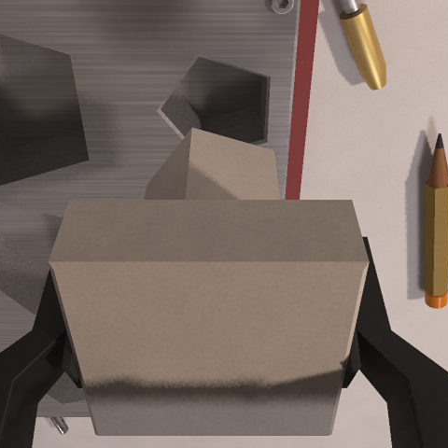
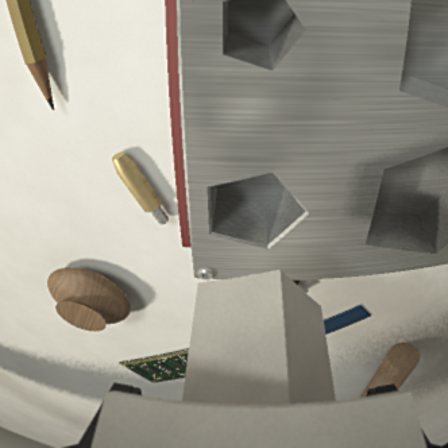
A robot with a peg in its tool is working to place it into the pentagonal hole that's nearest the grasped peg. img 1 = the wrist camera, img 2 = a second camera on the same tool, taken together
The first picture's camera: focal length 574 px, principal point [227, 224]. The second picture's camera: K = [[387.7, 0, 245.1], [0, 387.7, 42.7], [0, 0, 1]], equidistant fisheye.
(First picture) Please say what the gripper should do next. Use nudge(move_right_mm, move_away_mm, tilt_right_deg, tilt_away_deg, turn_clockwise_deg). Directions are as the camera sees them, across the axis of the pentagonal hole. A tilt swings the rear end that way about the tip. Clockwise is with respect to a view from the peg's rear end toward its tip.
nudge(0.1, 0.2, 0, 0, 0)

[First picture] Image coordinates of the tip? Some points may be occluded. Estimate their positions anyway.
[216, 182]

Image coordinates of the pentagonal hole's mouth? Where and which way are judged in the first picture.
[218, 110]

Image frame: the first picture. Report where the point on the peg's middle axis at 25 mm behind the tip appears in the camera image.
[214, 243]

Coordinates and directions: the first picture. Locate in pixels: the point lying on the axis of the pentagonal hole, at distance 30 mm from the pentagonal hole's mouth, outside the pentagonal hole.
[217, 161]

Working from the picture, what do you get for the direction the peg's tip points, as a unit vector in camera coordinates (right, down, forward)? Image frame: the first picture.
[0.00, -0.64, 0.77]

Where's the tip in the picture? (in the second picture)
[254, 304]

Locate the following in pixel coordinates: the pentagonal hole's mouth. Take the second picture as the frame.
[253, 213]

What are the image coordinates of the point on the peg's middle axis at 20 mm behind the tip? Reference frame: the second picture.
[254, 364]

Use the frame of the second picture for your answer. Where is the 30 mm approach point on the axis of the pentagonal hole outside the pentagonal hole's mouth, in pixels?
[254, 276]

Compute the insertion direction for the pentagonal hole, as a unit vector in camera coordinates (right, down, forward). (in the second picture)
[0.01, -0.28, 0.96]

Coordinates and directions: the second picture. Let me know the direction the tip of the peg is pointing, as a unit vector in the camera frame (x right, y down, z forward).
[0.01, -0.28, 0.96]

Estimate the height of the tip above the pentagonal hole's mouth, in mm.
40.9 mm

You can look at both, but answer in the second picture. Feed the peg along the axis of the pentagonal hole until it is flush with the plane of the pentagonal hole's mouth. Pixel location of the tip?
[254, 214]

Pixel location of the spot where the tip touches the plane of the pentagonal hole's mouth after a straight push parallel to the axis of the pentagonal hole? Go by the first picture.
[218, 110]
